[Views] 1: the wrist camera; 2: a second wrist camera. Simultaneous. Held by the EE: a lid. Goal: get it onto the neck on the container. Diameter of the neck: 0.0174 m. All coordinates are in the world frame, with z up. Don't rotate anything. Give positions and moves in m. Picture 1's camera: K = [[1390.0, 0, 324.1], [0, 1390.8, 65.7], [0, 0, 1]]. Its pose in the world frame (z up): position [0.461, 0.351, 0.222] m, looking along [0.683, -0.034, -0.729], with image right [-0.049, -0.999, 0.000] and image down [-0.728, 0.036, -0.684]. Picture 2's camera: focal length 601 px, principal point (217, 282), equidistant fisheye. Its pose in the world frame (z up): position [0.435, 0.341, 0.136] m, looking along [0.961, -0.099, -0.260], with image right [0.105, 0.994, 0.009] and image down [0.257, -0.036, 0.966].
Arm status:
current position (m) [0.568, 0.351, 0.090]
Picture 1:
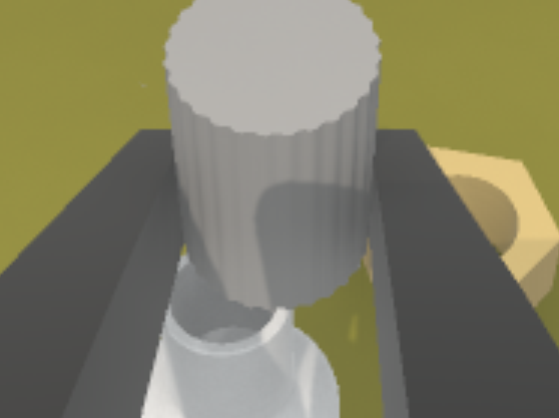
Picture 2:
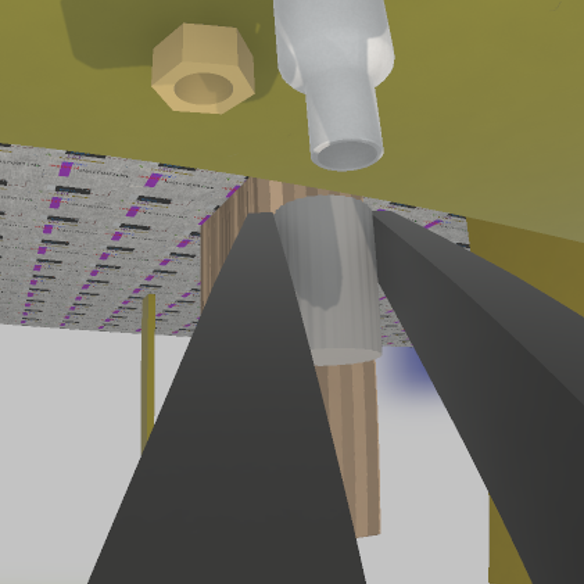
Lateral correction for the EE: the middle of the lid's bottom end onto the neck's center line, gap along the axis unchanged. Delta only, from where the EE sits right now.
[0.001, 0.007, 0.000]
